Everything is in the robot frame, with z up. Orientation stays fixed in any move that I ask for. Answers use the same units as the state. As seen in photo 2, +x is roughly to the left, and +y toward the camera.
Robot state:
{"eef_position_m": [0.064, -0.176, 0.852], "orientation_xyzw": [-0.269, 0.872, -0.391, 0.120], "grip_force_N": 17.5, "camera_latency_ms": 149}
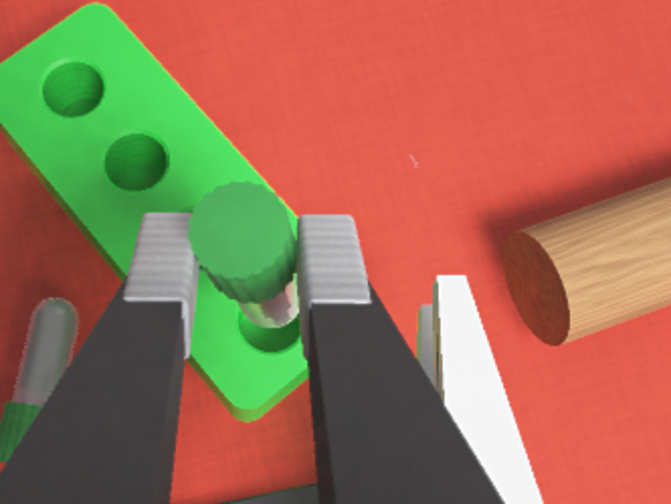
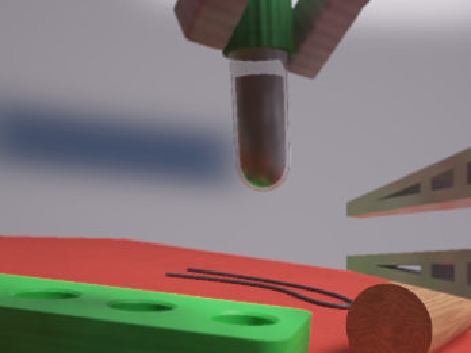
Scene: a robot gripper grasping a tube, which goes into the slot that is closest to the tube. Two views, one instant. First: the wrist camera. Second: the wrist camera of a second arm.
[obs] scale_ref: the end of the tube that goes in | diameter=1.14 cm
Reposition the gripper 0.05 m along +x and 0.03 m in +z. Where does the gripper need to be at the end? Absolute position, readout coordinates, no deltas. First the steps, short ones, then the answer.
Now at [0.064, -0.176, 0.852]
Move by [0.050, 0.000, 0.030]
x: 0.064 + 0.050 = 0.114
y: -0.176 + 0.000 = -0.176
z: 0.852 + 0.030 = 0.882
Final answer: [0.114, -0.176, 0.882]
